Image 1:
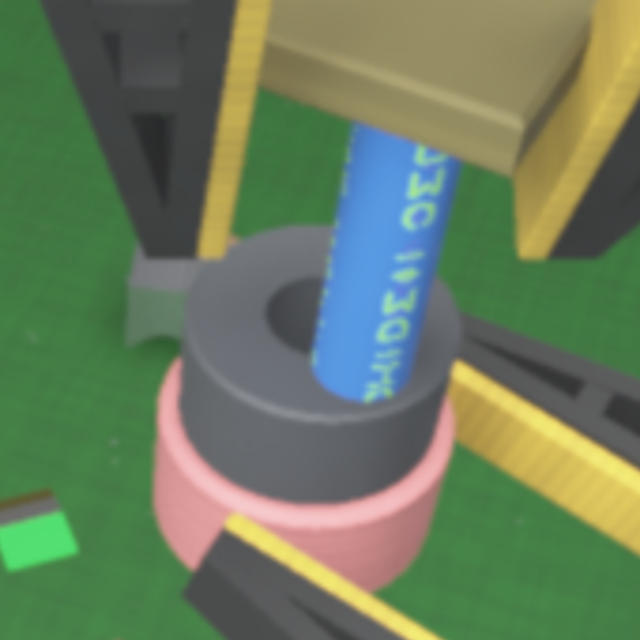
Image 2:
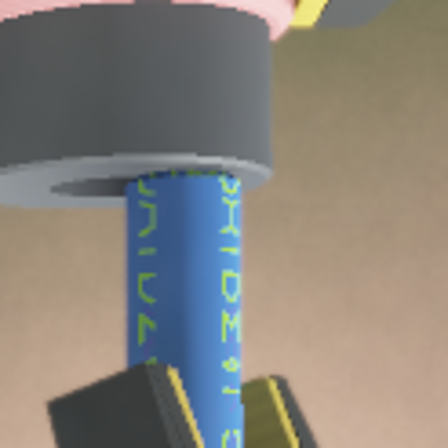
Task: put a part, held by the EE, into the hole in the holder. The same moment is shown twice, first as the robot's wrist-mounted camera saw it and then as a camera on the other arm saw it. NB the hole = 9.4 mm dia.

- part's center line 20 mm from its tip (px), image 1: (402, 167)
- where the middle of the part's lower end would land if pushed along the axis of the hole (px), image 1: (360, 370)
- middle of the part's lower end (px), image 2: (181, 176)
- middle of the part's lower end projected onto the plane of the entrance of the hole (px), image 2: (181, 174)
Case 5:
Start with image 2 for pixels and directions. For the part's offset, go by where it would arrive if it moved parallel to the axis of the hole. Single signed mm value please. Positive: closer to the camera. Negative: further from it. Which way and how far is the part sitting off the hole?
4
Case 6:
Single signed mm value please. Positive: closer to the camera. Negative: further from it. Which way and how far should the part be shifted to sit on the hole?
-4
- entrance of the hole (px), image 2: (112, 187)
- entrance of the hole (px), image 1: (322, 316)
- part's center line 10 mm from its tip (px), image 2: (182, 318)
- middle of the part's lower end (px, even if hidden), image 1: (360, 369)
